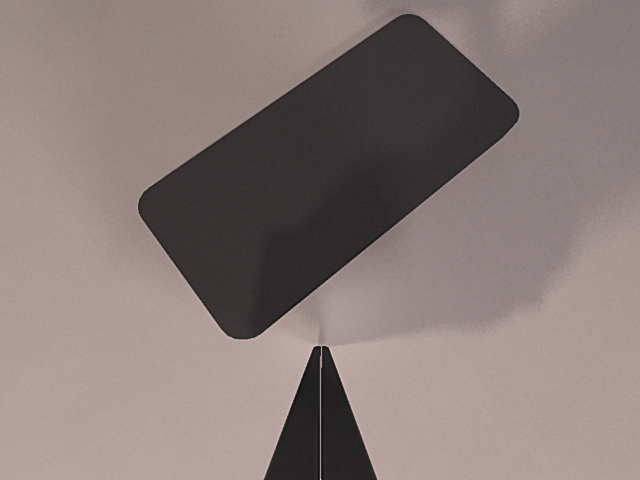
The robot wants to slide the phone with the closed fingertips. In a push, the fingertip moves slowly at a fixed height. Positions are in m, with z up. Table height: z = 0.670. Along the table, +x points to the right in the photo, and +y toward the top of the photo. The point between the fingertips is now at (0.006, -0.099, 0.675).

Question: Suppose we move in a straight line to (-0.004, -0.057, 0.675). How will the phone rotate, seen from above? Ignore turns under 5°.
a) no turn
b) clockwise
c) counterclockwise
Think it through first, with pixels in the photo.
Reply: The push goes from (321, 350) to (298, 243).
In the photo, it goes mostly up.
The center of mass is at (335, 161).
The push's line passes left of the center of mass.
Pushing up, left of the center of mass, turns it clockwise.
Answer: b

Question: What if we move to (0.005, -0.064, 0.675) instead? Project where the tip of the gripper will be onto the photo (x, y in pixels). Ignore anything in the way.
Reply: (319, 260)
